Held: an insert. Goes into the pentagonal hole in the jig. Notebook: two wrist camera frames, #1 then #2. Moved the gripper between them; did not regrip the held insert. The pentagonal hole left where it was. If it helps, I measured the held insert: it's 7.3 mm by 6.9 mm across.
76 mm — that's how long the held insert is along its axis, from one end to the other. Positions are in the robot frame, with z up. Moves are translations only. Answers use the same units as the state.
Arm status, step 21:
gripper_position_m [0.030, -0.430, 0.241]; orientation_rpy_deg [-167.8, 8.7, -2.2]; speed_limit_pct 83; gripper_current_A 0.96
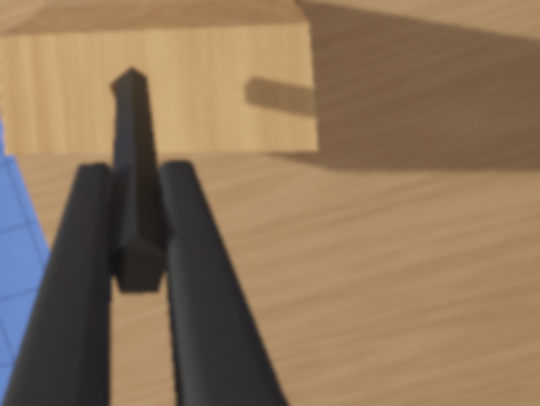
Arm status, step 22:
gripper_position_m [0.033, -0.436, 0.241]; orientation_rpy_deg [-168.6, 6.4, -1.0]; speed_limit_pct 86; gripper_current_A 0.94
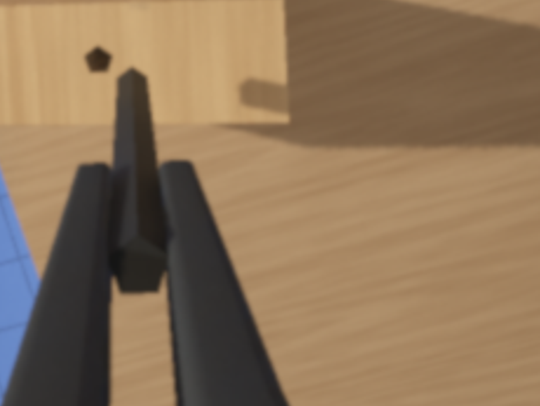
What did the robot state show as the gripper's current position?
[0.033, -0.436, 0.241]
